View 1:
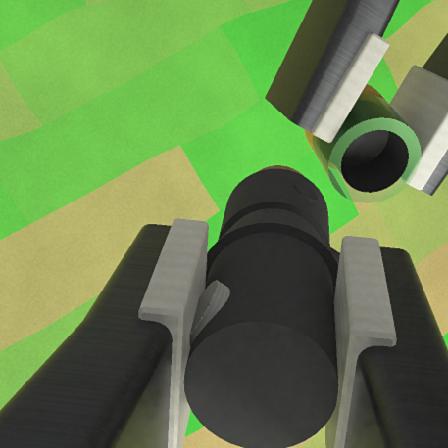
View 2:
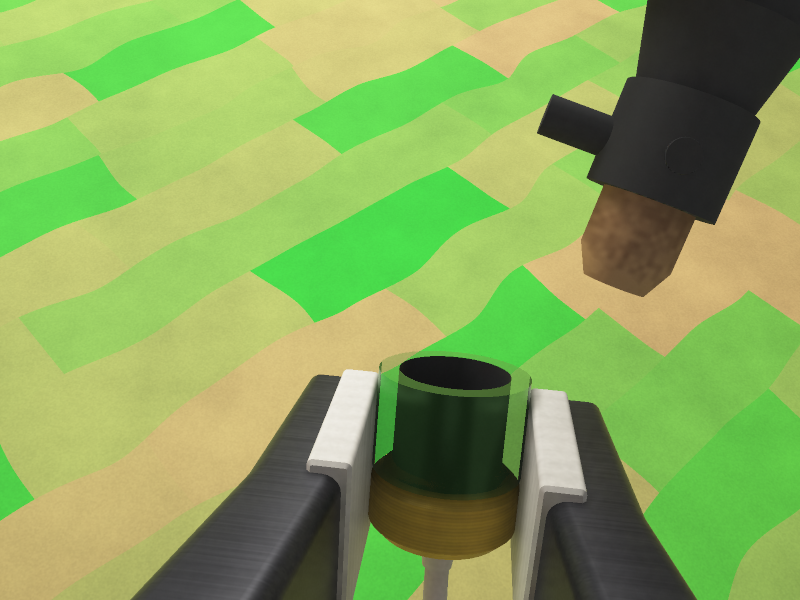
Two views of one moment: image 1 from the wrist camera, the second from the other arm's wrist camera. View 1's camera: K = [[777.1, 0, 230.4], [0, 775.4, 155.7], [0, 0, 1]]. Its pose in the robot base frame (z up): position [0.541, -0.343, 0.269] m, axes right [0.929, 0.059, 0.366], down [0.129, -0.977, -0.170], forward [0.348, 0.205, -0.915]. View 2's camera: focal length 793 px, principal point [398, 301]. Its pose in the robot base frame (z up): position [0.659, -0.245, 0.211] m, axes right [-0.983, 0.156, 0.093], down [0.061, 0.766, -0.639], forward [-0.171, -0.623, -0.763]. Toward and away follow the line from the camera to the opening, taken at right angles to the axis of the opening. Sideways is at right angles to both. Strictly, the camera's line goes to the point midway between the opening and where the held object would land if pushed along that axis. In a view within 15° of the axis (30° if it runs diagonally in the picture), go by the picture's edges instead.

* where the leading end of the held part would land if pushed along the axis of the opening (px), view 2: [602, 365]
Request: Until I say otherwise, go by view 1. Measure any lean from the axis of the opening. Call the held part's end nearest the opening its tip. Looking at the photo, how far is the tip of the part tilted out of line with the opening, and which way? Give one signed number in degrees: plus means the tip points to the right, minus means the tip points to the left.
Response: 10°
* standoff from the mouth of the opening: 0.0127 m
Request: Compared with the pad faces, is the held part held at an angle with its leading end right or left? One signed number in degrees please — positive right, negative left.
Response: 0
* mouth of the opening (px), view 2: [455, 371]
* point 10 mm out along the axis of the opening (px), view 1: [390, 182]
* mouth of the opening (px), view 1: [374, 161]
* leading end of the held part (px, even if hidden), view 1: [279, 189]
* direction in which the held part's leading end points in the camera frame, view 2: [-0.35, 0.92, 0.18]
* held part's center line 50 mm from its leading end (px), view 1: [266, 322]
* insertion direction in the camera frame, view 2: [-0.08, 0.98, 0.20]
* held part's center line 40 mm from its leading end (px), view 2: [725, 22]
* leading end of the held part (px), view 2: [613, 284]
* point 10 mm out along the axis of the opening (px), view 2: [461, 303]
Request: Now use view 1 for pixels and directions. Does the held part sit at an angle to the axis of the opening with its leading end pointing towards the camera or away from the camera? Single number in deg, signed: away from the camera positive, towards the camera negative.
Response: +13
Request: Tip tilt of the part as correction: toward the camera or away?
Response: As correction, the tip should be tilted 13° toward the camera.
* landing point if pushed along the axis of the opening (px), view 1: [266, 161]
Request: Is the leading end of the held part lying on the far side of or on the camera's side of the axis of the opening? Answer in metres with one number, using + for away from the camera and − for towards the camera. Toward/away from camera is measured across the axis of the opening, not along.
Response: -0.0141
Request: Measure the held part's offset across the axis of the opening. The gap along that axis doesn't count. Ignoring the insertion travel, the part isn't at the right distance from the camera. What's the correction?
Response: Move it farther from the camera.
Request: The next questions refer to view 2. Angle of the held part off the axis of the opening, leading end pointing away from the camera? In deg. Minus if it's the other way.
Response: -4
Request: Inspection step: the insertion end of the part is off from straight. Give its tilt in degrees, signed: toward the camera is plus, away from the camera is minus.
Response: 4°
